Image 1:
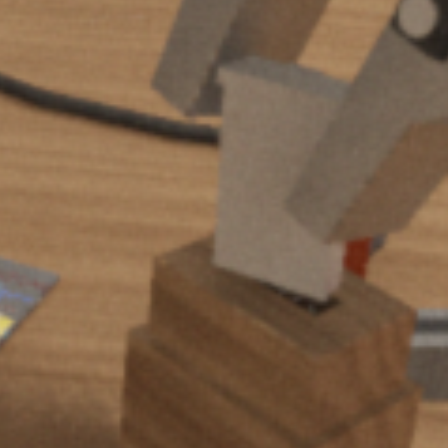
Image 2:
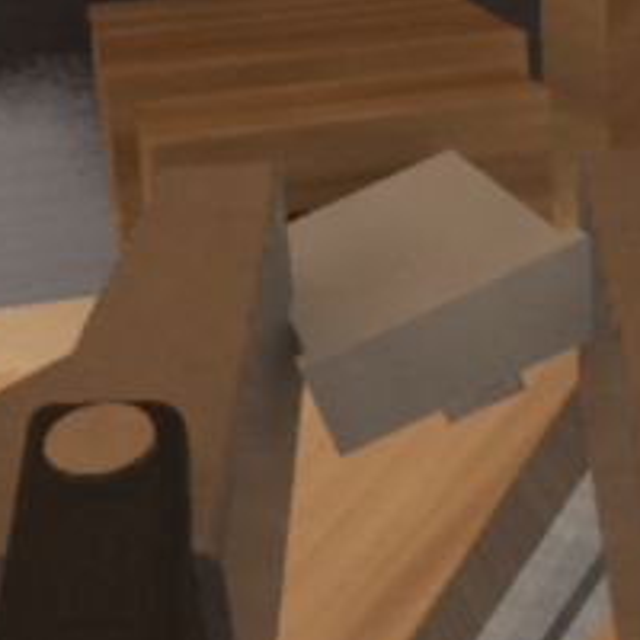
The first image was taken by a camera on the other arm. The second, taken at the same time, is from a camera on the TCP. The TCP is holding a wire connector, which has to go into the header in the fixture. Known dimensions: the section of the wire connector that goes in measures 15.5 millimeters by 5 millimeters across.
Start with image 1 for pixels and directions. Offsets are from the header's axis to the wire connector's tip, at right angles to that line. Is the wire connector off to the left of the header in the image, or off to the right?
It's off to the left.
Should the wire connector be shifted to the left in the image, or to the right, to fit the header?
It should be shifted to the right.
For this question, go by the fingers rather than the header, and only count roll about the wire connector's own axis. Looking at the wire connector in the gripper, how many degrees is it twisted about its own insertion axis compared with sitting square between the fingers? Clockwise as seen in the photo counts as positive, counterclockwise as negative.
-20°
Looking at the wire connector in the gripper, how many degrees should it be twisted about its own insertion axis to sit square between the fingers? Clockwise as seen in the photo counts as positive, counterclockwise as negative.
20°
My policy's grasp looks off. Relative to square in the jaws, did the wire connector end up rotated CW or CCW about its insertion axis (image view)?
CCW
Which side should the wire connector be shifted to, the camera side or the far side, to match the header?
The far side, 1.4 mm.
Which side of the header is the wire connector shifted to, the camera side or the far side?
The camera side, 1.4 mm.
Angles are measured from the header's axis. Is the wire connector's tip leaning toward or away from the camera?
It's leaning away from the camera.
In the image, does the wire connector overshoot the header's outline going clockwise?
No.
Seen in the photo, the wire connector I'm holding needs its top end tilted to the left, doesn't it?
No
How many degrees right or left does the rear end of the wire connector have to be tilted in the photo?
2° right.
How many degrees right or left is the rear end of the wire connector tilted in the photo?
2° left.
